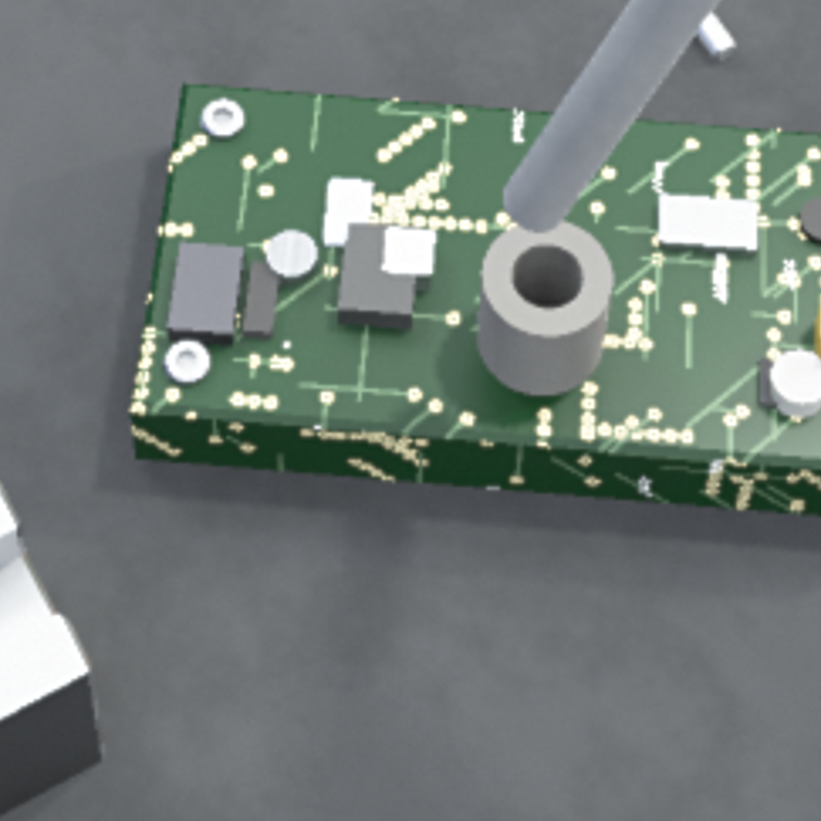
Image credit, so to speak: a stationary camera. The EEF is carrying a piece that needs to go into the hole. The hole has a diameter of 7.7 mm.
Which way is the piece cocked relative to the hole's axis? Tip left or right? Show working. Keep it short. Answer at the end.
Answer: Tip at (534, 203)
30 mm back along its center line: (639, 51)
If it were straight, that would be at (551, 35)
The difference has a component of 89.0 px right
At about 10.74 px/mm, that's 89.0 / 10.74 = 8.3 mm
Its top leans asin(8.3 / 30) = 16° that way, so its tip points left
Final answer: Left

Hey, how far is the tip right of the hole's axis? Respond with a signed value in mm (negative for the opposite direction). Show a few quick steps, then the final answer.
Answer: Tip at (534, 203), hole at (547, 276)
Gap along the axis ≈ 18.5 mm
Pushed straight in, it lands at (524, 293)
Its miss has a component of 21.0 px left
Scale that way ≈ 9.43 px/mm
Offset = 21.0 / 9.43 = 2.2 mm
Final answer: -2.2

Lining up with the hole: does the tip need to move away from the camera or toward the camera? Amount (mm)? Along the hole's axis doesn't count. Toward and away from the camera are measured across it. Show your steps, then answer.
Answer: Tip at (534, 203), hole at (547, 276)
Gap along the axis ≈ 18.5 mm
Pushed straight in, it lands at (524, 293)
Its miss has a component of 20.1 px toward the camera
Scale that way ≈ 8.39 px/mm
Offset = 20.1 / 8.39 = 2.4 mm
Final answer: Away, 2.4 mm

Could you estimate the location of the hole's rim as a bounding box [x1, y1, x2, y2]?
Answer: [511, 244, 583, 308]

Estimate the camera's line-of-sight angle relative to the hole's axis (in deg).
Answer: 30°
